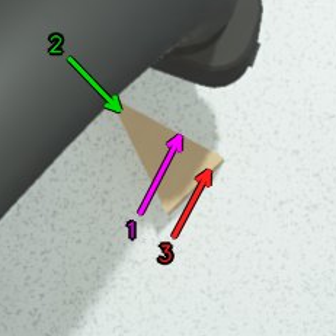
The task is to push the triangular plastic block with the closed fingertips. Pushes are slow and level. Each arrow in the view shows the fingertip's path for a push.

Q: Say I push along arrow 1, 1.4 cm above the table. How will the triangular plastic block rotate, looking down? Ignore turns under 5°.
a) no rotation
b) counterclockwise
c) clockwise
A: b
